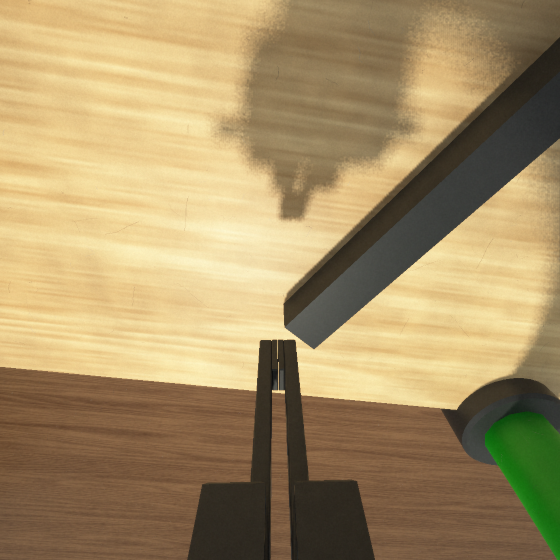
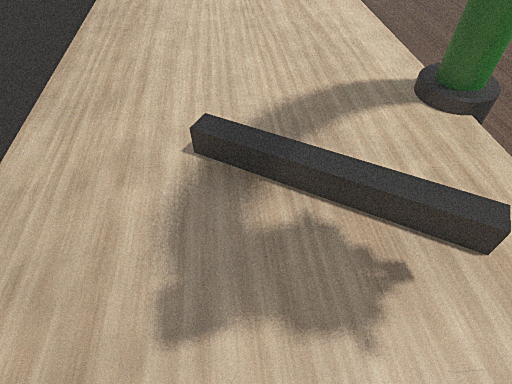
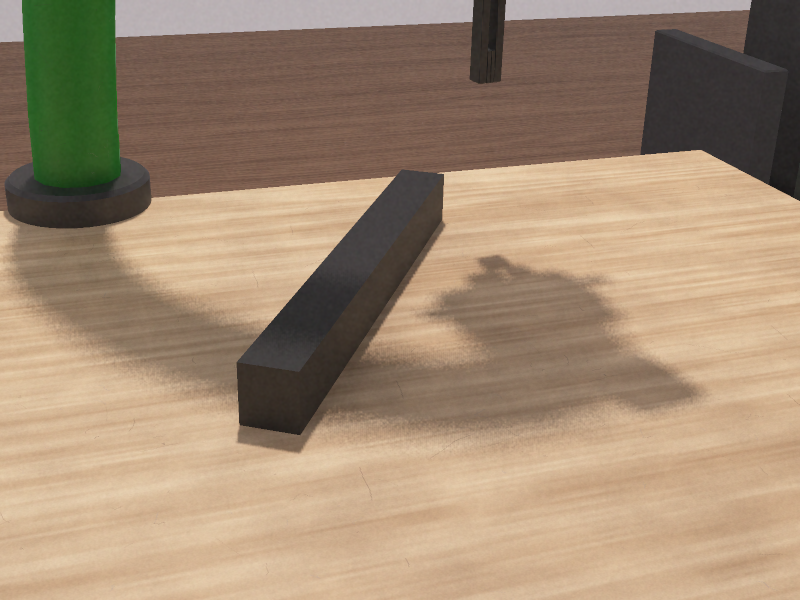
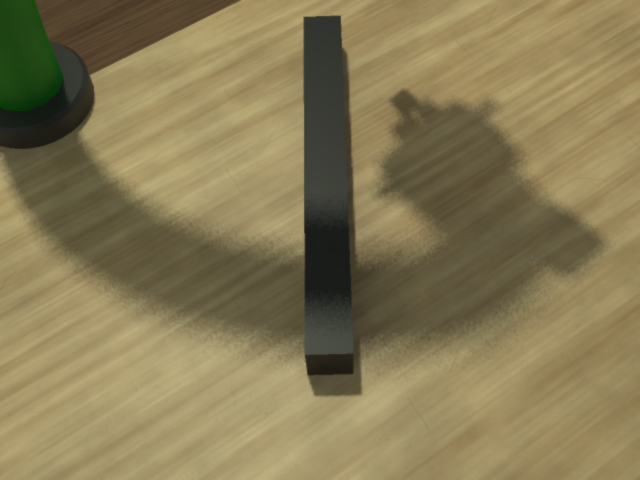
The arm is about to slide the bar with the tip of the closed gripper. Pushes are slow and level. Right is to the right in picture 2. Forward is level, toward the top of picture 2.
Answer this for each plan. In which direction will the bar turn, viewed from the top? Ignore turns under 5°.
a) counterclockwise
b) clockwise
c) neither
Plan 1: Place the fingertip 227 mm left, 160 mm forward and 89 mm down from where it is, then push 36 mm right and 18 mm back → c
